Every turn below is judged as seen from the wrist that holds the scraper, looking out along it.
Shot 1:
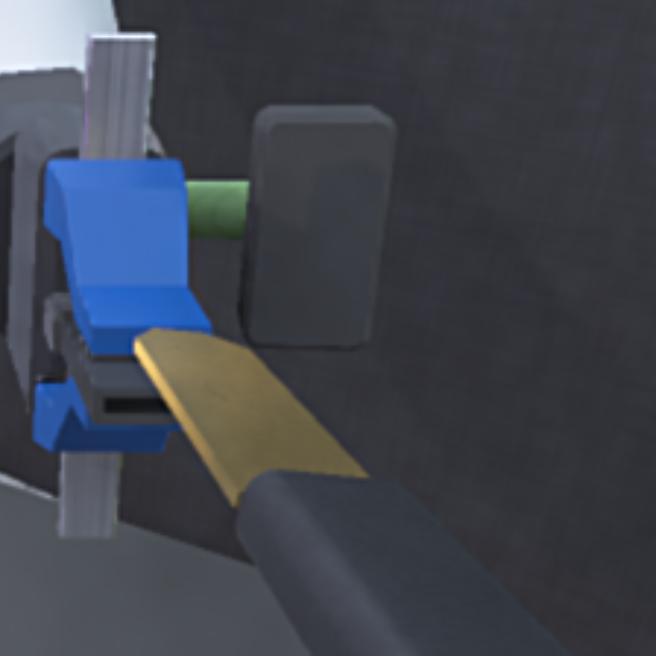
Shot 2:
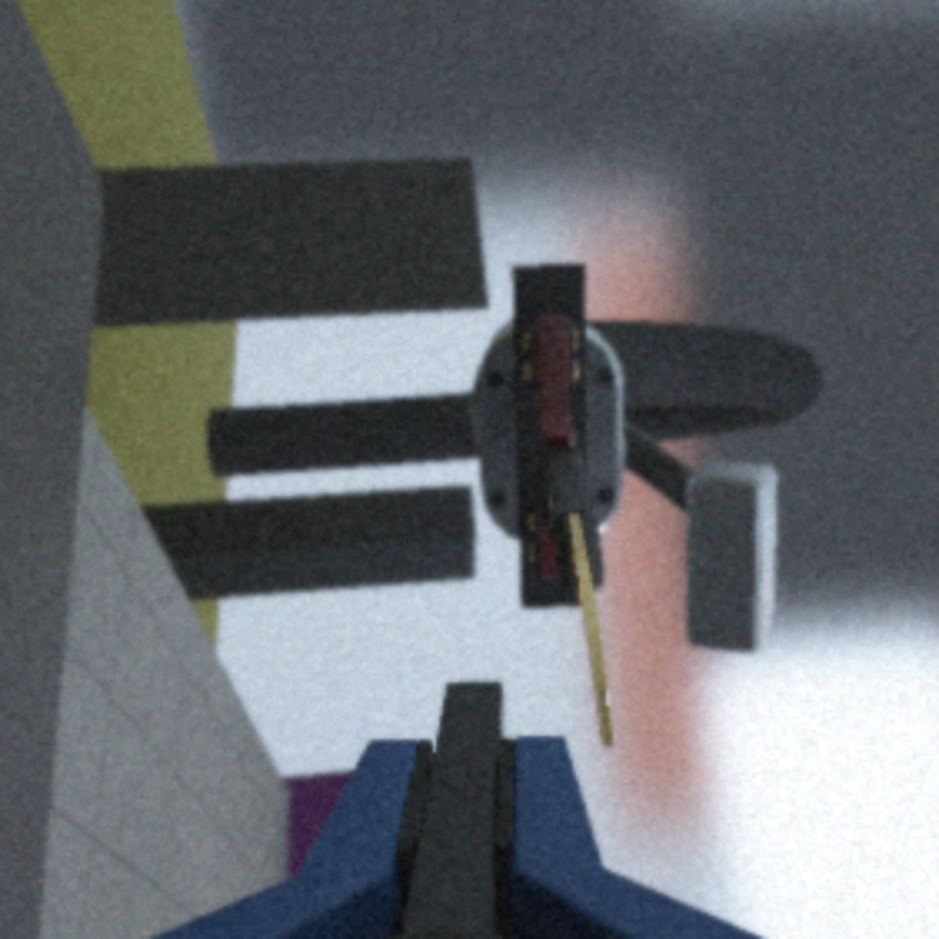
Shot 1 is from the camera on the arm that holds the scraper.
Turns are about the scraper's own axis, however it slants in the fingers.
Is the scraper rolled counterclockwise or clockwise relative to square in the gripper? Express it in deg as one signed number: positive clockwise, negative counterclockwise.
6

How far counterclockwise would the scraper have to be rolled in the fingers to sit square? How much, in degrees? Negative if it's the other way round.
6
